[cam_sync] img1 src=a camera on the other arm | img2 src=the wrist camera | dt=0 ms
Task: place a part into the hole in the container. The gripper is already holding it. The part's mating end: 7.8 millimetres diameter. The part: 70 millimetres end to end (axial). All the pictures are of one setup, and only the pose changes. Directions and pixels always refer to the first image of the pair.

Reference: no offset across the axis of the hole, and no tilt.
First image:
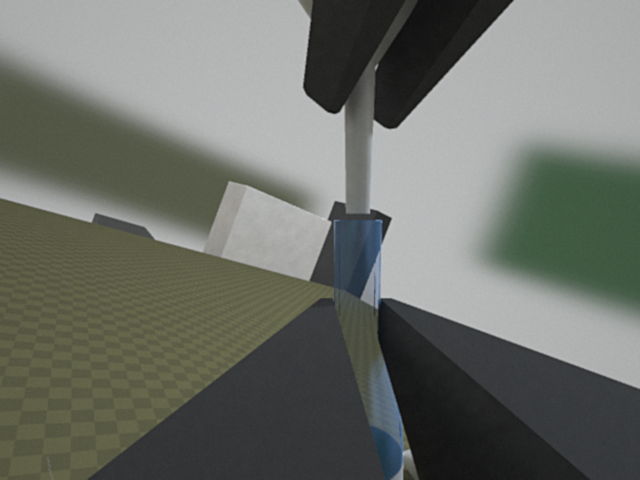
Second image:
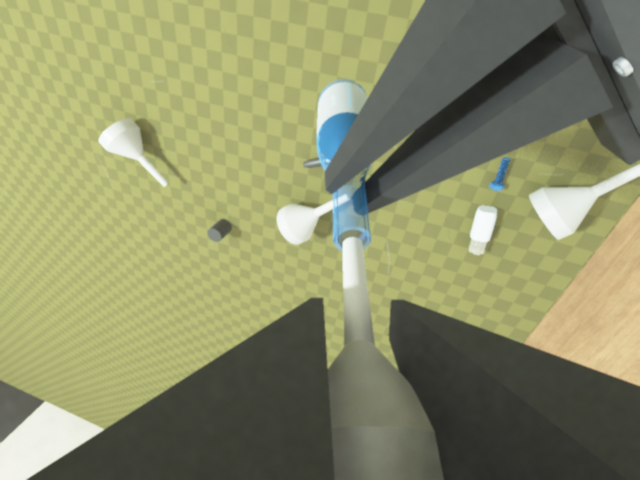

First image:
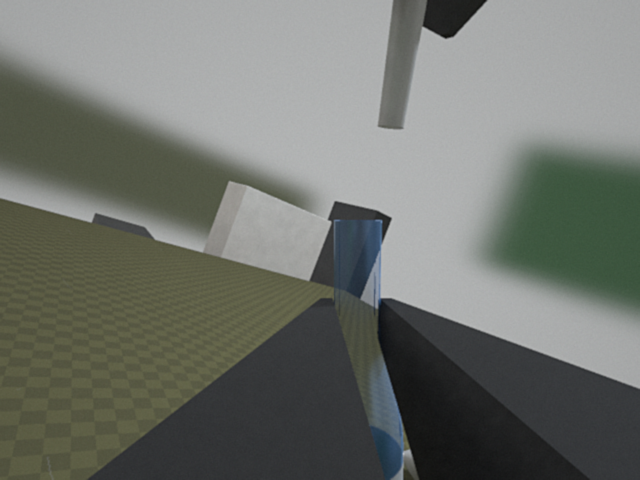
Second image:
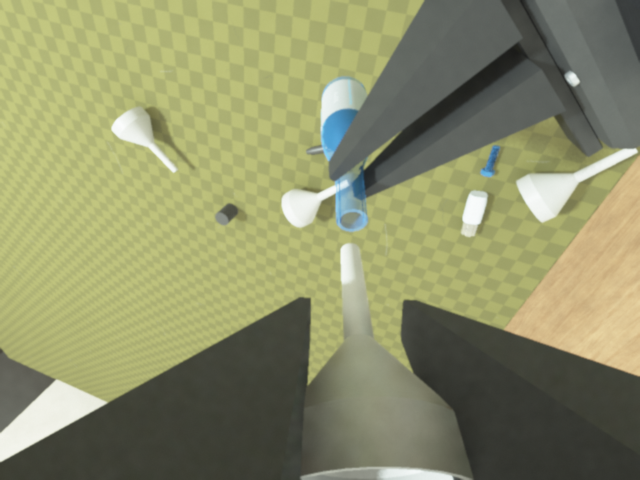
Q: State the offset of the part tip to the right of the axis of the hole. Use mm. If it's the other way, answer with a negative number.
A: 7.7
